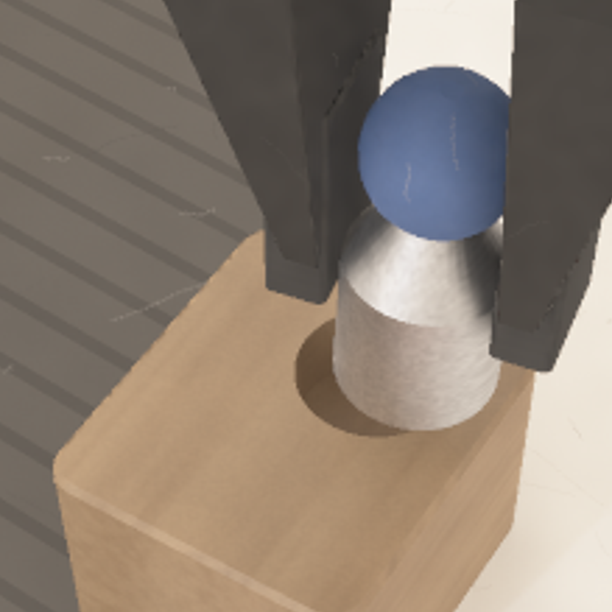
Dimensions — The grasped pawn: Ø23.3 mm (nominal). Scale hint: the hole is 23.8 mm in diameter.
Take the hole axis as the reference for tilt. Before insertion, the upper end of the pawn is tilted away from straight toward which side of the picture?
Right
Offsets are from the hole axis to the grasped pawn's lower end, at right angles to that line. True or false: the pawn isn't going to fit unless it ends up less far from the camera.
False
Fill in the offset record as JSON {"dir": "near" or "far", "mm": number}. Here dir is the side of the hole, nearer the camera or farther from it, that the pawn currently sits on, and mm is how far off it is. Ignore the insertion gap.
{"dir": "near", "mm": 4.8}
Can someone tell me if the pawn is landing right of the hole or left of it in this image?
It's landing right of it.
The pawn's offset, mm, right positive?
5.6 mm
